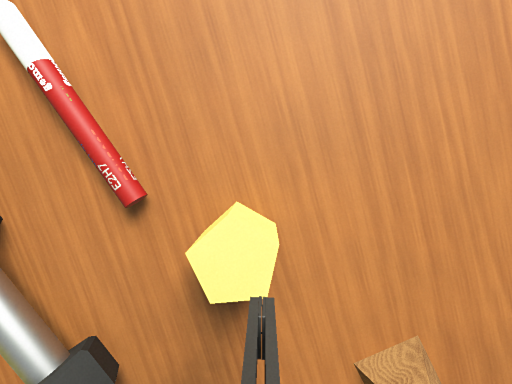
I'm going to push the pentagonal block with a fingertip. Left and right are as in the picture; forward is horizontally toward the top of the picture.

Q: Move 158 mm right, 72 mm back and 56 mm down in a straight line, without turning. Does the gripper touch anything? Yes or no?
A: No
